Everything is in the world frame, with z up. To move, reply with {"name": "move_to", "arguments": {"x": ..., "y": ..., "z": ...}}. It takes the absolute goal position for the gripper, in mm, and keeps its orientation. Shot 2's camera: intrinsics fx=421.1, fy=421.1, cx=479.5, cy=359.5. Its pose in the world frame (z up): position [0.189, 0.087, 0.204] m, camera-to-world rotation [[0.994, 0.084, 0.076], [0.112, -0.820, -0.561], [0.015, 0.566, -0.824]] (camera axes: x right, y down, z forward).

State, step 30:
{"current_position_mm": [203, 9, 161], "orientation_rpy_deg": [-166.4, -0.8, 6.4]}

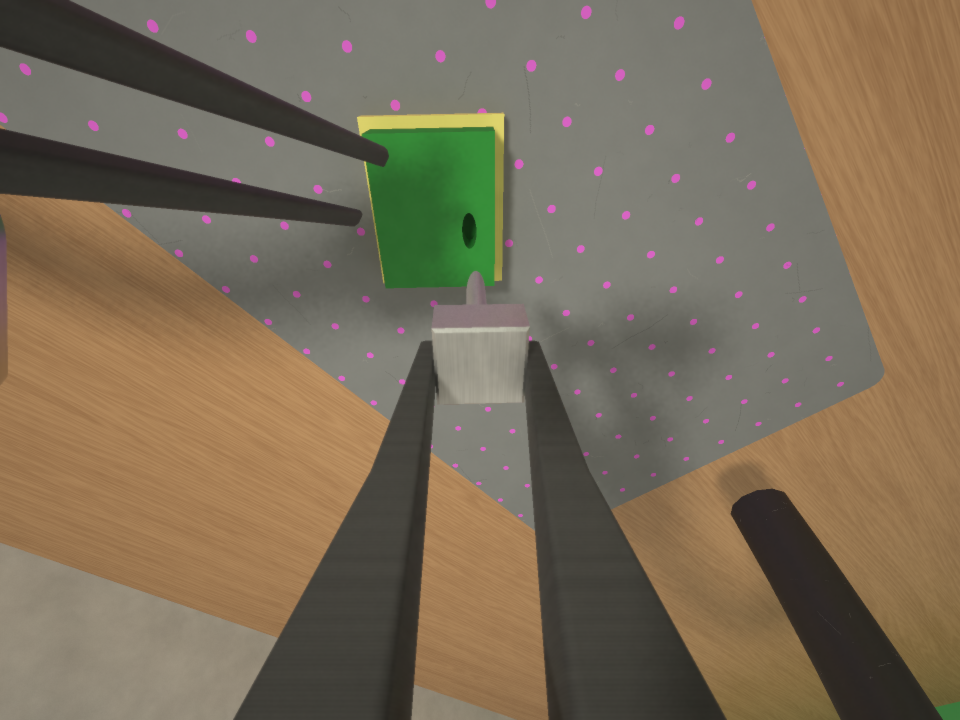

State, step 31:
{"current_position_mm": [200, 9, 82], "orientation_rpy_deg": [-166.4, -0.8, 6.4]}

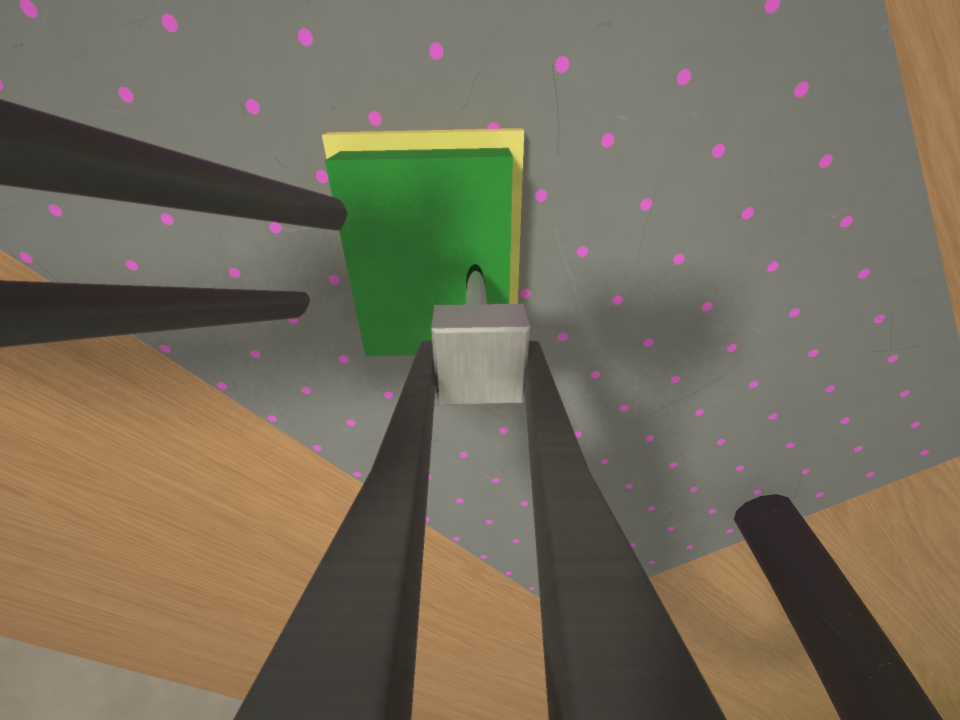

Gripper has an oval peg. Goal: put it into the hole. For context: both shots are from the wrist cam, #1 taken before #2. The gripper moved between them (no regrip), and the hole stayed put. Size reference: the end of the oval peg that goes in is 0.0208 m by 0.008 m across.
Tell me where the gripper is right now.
[200, 9, 82]
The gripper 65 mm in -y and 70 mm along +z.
{"name": "move_to", "arguments": {"x": 200, "y": -56, "z": 152}}
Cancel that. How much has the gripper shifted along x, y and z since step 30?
[-3, 0, -79]
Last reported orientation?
[-166.4, -0.8, 6.4]
